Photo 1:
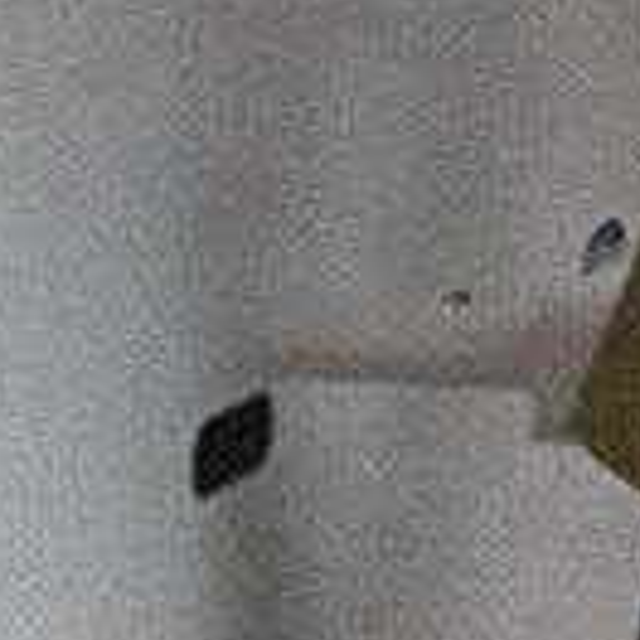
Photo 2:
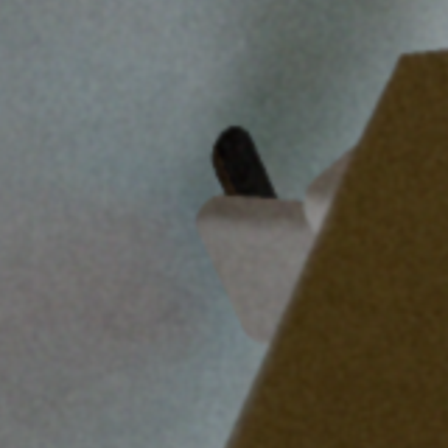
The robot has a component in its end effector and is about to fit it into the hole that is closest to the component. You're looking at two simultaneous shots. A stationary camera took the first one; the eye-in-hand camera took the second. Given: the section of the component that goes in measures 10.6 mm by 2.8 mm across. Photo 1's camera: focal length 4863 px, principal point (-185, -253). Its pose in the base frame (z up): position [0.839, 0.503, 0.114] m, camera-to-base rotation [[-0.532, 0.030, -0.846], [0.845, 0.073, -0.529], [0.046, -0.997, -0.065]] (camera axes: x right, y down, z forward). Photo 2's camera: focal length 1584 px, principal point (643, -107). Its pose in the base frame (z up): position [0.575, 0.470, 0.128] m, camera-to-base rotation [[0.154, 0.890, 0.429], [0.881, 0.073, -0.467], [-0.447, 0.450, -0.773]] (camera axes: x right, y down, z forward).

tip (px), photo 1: (293, 336)
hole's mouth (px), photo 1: (233, 444)
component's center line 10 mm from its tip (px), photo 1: (502, 347)
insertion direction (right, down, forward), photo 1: [-0.91, -0.07, 0.41]
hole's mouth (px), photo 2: (255, 204)
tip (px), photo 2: (236, 269)
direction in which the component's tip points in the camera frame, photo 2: [-0.81, 0.06, 0.58]
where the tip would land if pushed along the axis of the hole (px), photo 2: (203, 266)
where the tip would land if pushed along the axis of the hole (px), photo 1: (234, 329)

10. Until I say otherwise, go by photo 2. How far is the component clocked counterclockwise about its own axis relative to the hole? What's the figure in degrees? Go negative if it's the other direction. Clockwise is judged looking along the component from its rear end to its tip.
-1

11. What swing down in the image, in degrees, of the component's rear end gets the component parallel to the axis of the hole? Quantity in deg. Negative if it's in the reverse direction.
0

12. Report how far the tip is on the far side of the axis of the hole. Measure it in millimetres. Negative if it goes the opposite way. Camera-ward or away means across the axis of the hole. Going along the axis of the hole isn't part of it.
-3.8

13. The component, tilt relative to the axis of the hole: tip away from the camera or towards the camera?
away

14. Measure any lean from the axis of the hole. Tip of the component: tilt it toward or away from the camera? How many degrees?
Toward, 4°

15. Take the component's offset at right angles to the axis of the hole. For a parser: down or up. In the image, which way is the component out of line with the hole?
down

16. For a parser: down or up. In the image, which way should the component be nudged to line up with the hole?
up

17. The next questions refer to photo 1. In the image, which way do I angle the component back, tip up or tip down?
Tip up

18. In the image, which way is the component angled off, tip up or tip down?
Tip down

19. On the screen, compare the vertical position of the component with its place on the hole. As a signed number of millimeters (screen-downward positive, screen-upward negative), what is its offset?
-5.4 mm
